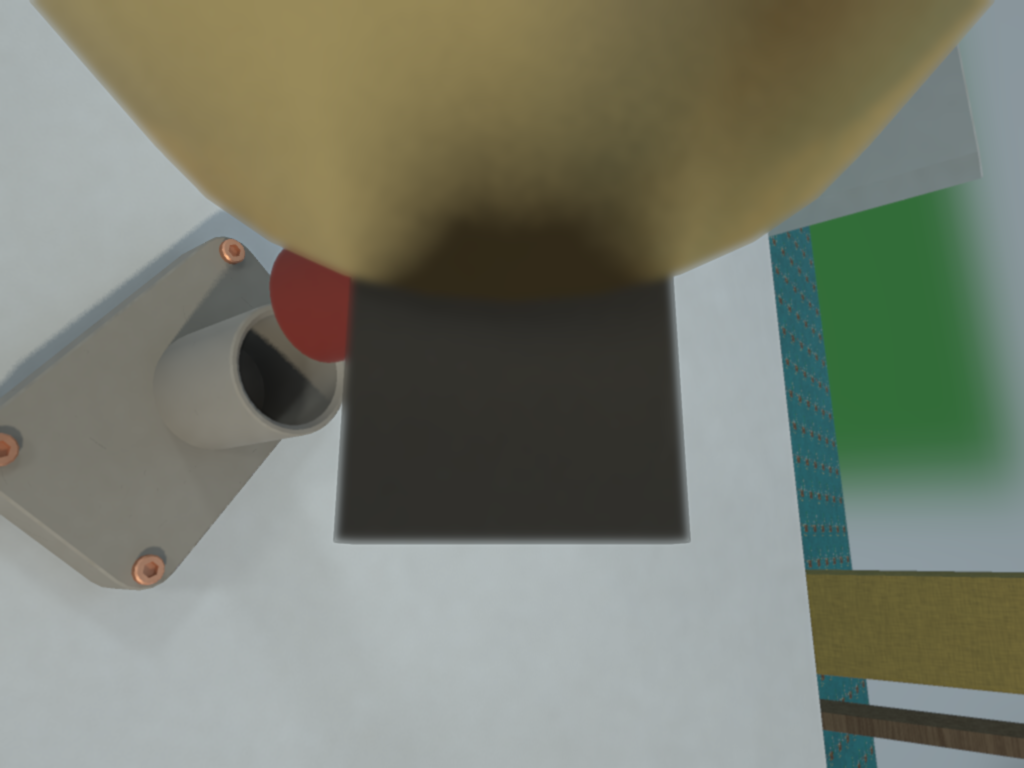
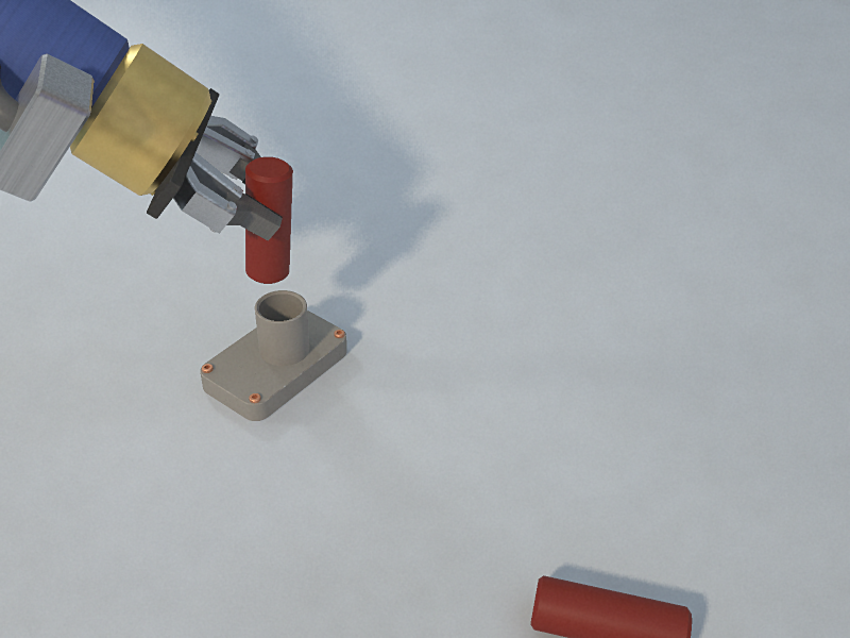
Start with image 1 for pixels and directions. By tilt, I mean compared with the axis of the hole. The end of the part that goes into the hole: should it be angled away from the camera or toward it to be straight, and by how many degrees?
Away from the camera, 5°
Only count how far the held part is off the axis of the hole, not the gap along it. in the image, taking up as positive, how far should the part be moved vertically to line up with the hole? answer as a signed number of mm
-11.3 mm
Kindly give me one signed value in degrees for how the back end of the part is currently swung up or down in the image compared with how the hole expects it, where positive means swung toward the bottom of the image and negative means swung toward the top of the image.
+2°
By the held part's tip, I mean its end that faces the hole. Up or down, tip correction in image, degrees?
Down 2°
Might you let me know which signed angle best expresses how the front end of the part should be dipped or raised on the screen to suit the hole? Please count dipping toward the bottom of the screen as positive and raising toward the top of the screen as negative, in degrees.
+2°
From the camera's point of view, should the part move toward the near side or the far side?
Toward the far side.
